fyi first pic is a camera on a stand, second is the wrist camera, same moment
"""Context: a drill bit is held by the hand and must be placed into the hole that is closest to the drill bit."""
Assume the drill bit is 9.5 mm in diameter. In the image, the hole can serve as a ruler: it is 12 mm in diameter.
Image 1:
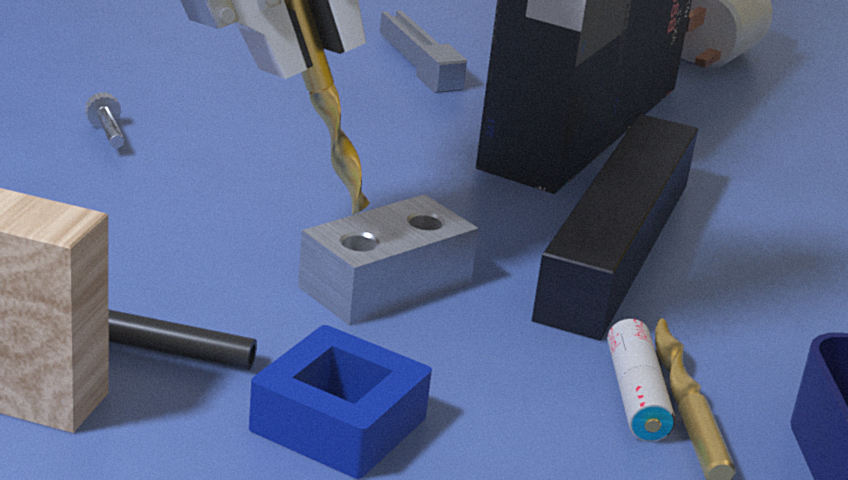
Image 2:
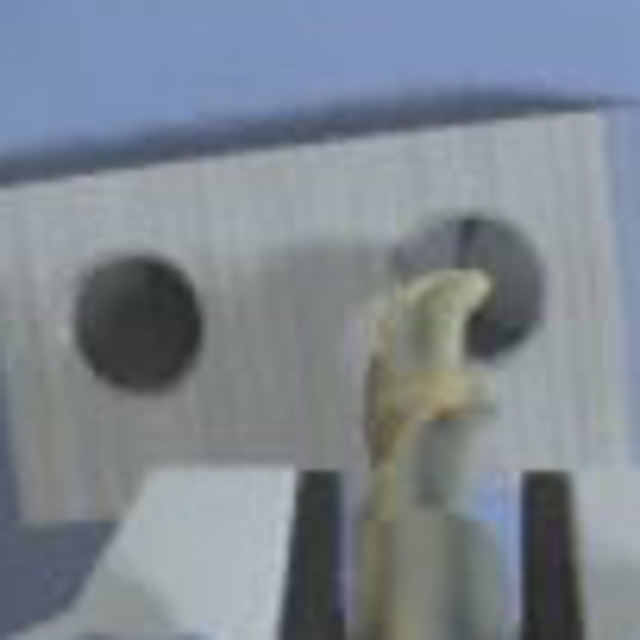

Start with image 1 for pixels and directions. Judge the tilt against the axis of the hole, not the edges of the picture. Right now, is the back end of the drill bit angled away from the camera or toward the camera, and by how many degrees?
Away from the camera, 4 degrees
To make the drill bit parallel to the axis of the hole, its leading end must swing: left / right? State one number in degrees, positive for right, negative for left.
-22
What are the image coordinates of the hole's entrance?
(359, 241)
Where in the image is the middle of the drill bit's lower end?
(360, 207)
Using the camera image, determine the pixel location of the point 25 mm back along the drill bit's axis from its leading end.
(338, 141)
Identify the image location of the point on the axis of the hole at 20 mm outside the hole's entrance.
(364, 189)
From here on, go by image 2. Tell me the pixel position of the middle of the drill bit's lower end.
(431, 304)
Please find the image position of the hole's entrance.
(467, 290)
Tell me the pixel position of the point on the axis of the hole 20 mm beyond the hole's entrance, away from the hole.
(392, 318)
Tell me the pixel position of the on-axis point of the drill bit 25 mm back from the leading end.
(431, 439)
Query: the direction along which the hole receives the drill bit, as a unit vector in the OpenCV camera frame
[0.30, -0.30, 0.91]
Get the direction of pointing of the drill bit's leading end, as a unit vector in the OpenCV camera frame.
[0.01, -0.54, 0.84]
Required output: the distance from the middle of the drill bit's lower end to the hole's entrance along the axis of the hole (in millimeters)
13.5
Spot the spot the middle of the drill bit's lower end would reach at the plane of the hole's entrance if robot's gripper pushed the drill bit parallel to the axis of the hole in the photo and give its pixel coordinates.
(479, 286)
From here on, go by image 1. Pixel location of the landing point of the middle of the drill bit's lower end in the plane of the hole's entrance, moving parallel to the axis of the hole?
(357, 242)
